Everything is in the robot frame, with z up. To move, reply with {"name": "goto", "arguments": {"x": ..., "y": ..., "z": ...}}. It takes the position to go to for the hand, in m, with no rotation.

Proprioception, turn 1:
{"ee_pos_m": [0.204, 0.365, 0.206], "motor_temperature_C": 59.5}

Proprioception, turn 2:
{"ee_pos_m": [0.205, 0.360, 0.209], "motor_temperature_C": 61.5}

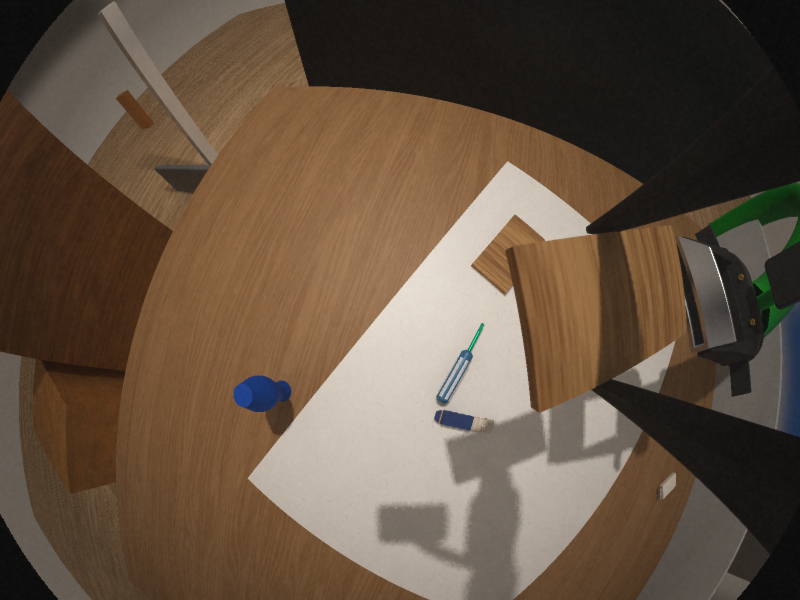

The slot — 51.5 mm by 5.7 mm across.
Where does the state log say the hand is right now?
[0.205, 0.360, 0.209]
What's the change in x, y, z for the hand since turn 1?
[0.001, -0.005, 0.003]
